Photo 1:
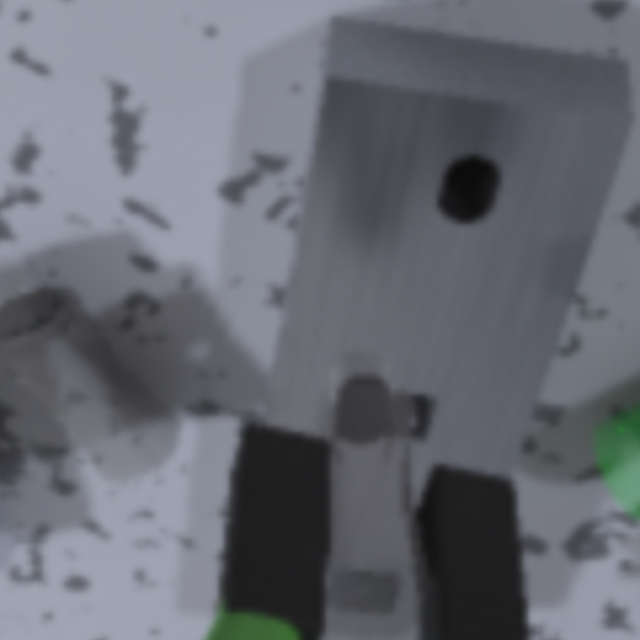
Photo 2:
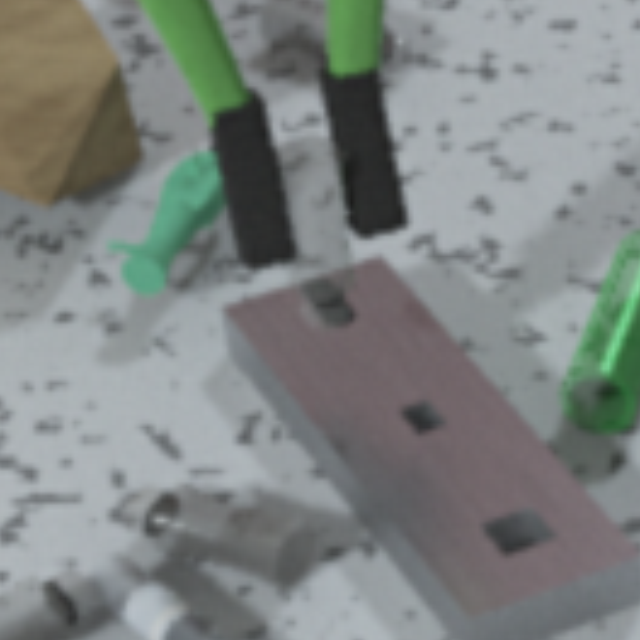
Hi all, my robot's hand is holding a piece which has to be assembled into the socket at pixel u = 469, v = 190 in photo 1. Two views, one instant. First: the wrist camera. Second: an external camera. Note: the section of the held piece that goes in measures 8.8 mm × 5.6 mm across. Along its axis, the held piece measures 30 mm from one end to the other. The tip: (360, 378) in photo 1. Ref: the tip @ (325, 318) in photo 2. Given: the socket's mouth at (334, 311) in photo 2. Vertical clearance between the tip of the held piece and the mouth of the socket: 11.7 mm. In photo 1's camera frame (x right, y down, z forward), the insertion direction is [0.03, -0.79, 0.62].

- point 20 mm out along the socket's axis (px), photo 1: (469, 333)
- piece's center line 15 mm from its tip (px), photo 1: (366, 483)
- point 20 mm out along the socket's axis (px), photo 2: (322, 211)
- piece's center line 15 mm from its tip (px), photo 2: (317, 235)
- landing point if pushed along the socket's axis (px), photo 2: (332, 377)
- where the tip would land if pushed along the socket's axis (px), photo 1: (363, 298)

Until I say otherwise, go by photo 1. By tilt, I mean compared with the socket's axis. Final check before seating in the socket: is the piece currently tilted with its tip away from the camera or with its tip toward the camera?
It is tilted with its tip 4.4° away from the camera.

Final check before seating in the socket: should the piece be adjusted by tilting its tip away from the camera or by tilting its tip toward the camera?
It should be adjusted by tilting its tip 4.4° toward the camera.

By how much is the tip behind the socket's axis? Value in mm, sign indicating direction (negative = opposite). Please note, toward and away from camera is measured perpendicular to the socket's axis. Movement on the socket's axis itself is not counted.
+15

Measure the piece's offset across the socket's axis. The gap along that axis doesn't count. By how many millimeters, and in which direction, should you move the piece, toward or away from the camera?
15 mm toward the camera

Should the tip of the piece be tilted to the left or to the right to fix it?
The tip should be tilted to the right.

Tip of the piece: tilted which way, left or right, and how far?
4.5° to the left

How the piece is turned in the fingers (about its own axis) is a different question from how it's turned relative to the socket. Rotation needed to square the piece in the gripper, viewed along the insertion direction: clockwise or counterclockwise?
Clockwise

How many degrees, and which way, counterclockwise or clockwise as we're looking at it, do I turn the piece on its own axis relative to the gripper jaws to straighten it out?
8.2 degrees clockwise

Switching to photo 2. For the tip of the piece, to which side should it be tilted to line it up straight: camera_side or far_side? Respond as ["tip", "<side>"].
["tip", "far_side"]

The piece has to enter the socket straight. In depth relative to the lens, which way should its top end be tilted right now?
Toward the lens

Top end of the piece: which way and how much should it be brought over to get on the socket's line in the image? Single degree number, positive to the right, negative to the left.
-1.8°
